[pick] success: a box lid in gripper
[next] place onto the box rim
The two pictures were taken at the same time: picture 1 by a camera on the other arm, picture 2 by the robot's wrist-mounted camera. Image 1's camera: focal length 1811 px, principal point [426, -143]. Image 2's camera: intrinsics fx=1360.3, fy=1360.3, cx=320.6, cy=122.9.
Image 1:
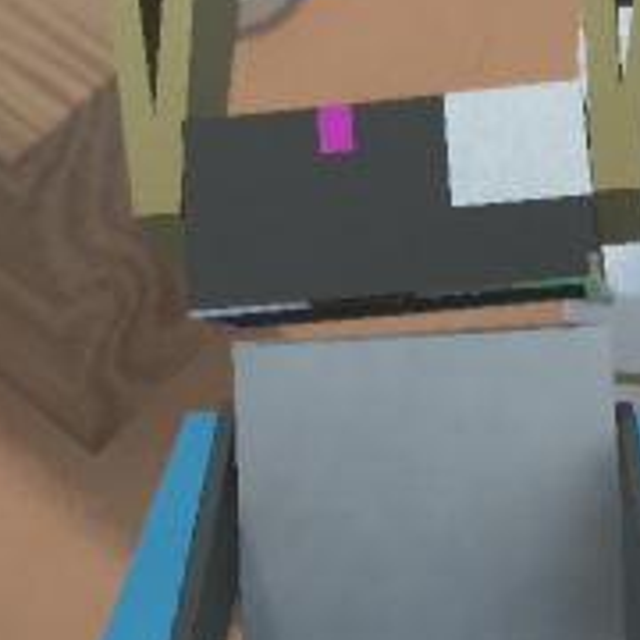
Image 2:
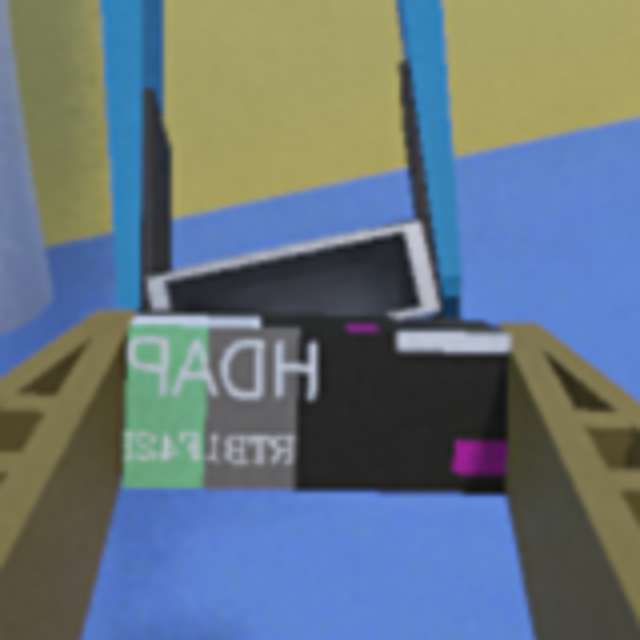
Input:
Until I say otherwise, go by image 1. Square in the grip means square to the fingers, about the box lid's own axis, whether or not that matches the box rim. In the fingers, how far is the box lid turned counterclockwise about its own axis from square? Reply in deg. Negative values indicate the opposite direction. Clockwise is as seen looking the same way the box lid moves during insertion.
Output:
0
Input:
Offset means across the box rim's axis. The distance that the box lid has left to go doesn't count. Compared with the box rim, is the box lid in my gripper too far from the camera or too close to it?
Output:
It's too far from the camera.
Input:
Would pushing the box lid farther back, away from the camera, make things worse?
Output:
Yes
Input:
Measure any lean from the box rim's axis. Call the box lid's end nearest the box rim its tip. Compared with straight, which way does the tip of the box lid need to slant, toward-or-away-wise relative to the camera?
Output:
Away from the camera
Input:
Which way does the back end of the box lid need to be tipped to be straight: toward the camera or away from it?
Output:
The back end needs to be tipped toward the camera.
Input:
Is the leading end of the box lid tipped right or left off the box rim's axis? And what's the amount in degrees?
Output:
right, 1°
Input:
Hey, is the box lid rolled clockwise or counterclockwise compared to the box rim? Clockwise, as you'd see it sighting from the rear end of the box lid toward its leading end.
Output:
clockwise
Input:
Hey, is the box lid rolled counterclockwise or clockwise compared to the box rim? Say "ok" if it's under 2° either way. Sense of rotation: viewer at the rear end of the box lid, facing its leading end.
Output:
clockwise
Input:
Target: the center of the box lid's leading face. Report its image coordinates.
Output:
[404, 306]
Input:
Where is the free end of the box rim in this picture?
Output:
[417, 334]
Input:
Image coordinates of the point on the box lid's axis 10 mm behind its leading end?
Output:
[395, 176]
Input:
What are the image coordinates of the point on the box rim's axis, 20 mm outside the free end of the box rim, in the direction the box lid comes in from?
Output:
[403, 55]
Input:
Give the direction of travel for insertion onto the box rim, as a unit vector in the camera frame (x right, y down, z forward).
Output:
[0.05, 0.98, -0.20]
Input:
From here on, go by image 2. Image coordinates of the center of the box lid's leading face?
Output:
[312, 385]
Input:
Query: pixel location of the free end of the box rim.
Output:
[292, 294]
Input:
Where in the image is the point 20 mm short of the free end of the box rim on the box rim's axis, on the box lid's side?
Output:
[289, 274]
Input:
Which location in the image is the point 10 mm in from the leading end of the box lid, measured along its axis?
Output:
[316, 401]
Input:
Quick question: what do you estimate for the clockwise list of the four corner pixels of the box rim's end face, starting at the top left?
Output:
[146, 278], [419, 221], [439, 309], [163, 368]
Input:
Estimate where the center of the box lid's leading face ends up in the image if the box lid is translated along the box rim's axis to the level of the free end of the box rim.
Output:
[312, 386]
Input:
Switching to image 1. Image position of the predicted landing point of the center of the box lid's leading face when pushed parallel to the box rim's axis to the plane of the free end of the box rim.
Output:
[405, 328]
